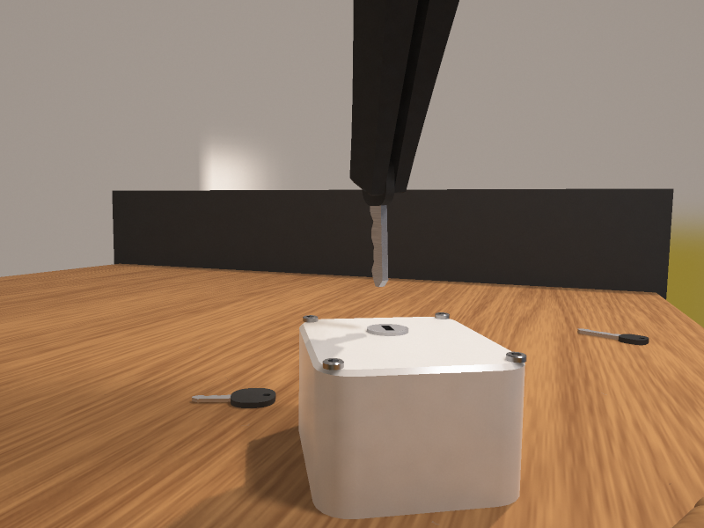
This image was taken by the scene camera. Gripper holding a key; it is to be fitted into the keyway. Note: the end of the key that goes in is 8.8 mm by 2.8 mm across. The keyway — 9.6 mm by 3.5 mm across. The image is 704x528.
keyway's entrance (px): (387, 328)
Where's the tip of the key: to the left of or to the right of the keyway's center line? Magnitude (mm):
3.5 mm left
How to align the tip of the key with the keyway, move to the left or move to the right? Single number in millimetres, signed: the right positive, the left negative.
3.5
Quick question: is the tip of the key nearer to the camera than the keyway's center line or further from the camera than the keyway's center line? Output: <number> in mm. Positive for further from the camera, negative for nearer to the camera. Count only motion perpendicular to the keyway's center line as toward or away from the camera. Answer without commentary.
2.1
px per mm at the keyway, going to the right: 2.5
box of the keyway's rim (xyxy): [380, 325, 394, 330]
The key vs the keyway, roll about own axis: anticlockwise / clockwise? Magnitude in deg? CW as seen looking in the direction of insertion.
18.0 degrees anticlockwise
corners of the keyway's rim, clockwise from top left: (380, 325), (389, 325), (394, 330), (386, 330)
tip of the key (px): (379, 286)
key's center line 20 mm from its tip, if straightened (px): (380, 237)
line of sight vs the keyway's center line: 78.0 degrees
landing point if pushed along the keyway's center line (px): (379, 326)
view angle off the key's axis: 80.0 degrees
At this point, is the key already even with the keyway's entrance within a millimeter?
no
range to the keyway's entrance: 22.4 cm
